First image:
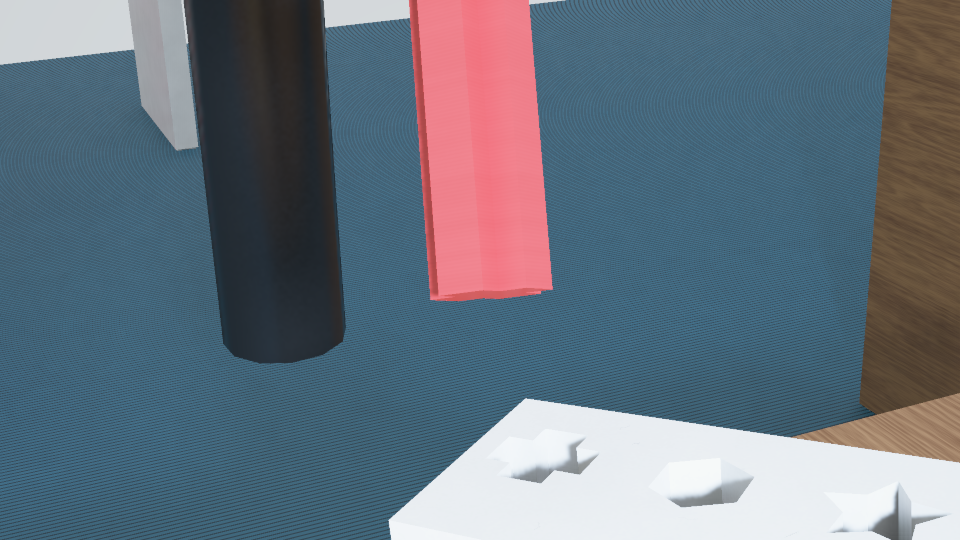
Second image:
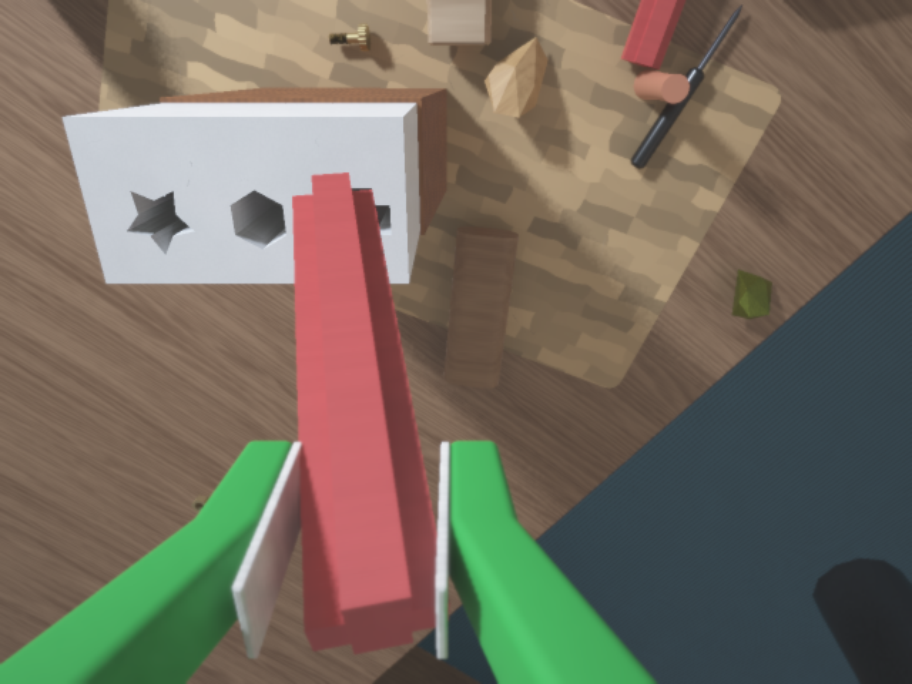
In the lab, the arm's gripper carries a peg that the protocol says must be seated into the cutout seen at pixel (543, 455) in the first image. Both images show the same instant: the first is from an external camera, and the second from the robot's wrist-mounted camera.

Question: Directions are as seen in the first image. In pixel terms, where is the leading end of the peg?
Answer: x=491, y=294
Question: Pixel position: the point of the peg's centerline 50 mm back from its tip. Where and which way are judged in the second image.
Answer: x=349, y=340
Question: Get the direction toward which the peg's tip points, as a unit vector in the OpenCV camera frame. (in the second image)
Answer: [-0.20, -0.73, 0.66]
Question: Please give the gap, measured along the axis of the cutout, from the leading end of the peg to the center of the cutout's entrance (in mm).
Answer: 41 mm
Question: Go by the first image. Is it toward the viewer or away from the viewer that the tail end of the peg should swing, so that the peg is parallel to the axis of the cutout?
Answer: Toward
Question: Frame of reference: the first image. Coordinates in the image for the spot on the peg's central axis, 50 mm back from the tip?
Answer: x=471, y=37
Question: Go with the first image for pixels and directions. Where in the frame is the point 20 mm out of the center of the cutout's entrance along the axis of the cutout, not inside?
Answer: x=534, y=366
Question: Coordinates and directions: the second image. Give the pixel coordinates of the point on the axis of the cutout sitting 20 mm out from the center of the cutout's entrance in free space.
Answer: x=349, y=235
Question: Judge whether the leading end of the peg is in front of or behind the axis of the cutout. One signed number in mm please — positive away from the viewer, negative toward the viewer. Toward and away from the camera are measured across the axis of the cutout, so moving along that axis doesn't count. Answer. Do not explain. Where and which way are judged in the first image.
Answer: -11
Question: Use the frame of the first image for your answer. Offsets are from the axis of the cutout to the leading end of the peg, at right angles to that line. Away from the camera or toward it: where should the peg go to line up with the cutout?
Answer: Away from it
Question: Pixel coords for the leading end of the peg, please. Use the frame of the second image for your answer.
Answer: x=334, y=207
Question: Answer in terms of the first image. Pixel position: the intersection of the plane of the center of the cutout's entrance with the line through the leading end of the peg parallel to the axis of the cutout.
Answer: x=511, y=484
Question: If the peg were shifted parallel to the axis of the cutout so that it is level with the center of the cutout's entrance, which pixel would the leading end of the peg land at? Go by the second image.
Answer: x=357, y=181
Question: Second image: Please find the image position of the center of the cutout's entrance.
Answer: x=359, y=220
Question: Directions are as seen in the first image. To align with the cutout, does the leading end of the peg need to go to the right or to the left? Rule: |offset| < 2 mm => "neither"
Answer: Right
